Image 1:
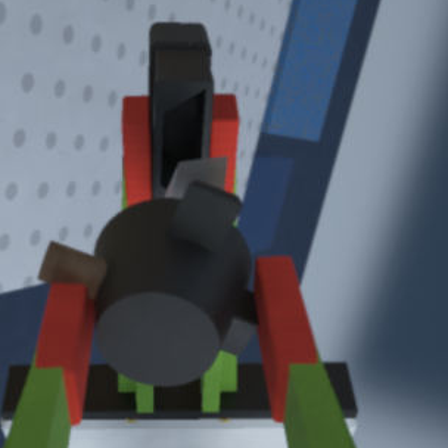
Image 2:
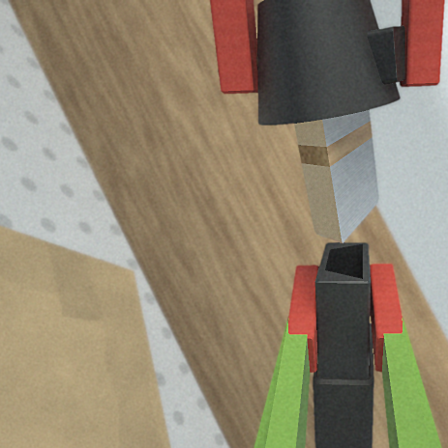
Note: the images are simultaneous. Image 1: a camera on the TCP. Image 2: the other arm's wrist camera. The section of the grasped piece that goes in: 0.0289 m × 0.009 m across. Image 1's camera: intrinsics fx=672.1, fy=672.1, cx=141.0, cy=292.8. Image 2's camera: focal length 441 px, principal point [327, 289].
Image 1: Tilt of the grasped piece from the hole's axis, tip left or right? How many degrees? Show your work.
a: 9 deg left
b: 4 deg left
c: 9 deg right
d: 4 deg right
Tip at [184, 199]
30 mm back along its center line: [168, 280]
If it were straight, that would be at [191, 269]
The difference has a component of 23.5 px left
At about 5.25 px/mm, that's 23.5 / 5.25 = 4.5 mm
Its tail end leans asin(4.5 / 30) = 9° that way, so its tip points right
=> c
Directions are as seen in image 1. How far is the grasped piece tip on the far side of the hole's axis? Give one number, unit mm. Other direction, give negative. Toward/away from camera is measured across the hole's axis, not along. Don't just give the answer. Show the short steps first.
Image 1: tip at [184, 199], hole at [181, 151]
Image 2: tip at [345, 221], hole at [345, 259]
Let g be the gap along the axis, d the offset away from image 1's camera, and s the offset to the right in image 1
s ≈ -0.5 mm
In image 1 it looks 10.7 mm out along the axis: 0.38 g + 0.93 d = 10.7
In image 2 it looks 9.3 mm out along the axis: 0.95 g - 0.31 d + 0.03 s = 9.3
Solving: g = 12.0 mm, d = 6.6 mm
=> 6.6
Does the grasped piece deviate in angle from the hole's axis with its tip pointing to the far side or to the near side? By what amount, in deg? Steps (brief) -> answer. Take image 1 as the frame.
Tip at [184, 199]
30 mm back along its center line: [168, 280]
If it were straight, that would be at [191, 269]
The difference has a component of 10.7 px to the far side
At about 4.43 px/mm, that's 10.7 / 4.43 = 2.4 mm
Its tail end leans asin(2.4 / 30) = 5° that way, so its tip points to the near side
=> near side, 5 deg
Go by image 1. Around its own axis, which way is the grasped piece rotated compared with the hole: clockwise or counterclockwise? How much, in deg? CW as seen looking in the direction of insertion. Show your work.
Across its tip, its midline runs from [166, 192] to [201, 205]
Matched to the hole, that would run from [165, 197] to [203, 200]
So it's rolled about 19° clockwise
=> clockwise, 19 deg
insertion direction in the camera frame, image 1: [0.01, -0.56, 0.83]
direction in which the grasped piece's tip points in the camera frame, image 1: [0.15, -0.63, 0.76]
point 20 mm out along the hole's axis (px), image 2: [344, 184]
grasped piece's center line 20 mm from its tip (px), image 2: [333, 137]
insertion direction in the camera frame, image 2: [0.02, 0.93, 0.38]
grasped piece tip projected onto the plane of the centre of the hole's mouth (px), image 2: [345, 267]
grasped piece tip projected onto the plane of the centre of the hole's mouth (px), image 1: [182, 177]
